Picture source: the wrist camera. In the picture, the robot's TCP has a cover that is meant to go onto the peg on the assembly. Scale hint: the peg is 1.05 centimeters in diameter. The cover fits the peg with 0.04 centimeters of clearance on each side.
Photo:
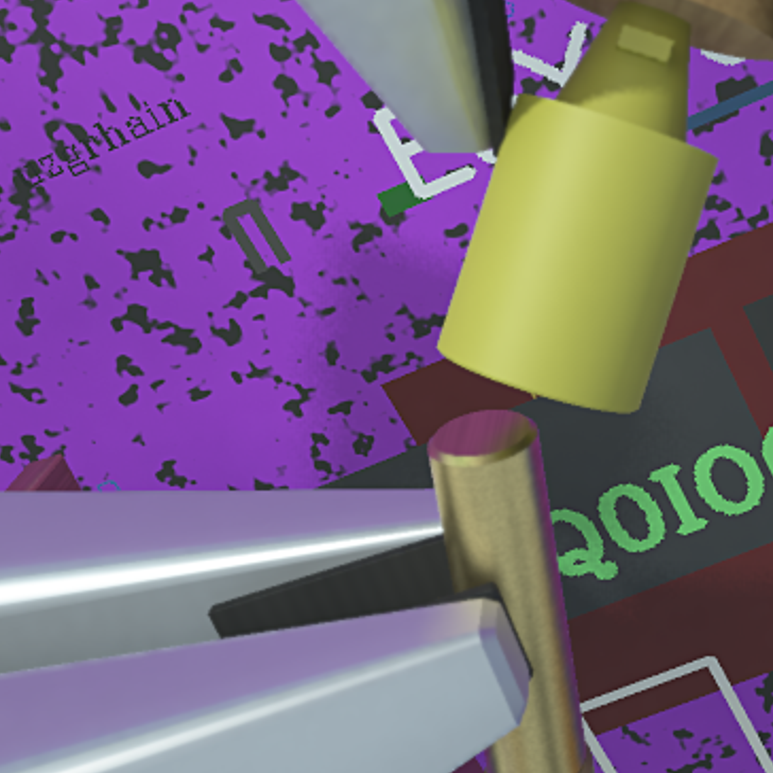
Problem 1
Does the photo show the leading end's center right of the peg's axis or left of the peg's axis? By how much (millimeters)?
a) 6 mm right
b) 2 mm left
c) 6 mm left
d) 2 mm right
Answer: a

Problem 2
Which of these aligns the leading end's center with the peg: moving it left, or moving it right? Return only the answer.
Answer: left

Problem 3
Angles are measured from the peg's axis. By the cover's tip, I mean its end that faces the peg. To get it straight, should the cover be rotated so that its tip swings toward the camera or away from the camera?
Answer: Away from the camera

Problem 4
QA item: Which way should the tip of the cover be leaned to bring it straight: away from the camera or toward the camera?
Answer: The tip should be leaned 15.3° away from the camera.

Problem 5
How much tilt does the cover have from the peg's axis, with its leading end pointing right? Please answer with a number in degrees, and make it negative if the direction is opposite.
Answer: -26.5

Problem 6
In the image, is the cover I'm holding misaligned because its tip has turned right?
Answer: No

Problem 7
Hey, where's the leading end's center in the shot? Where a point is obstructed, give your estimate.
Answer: [538, 378]

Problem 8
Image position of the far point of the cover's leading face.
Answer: [521, 359]

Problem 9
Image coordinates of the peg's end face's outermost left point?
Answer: [433, 441]

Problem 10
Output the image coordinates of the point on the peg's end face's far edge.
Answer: [479, 411]

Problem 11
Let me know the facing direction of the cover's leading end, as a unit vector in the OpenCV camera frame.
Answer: [-0.31, 0.95, 0.00]

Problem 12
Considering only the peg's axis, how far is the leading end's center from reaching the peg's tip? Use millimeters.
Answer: 5 mm

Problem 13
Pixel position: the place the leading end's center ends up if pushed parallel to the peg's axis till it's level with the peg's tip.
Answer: [545, 426]

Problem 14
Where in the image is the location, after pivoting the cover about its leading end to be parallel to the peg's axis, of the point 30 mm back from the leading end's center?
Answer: [490, 62]
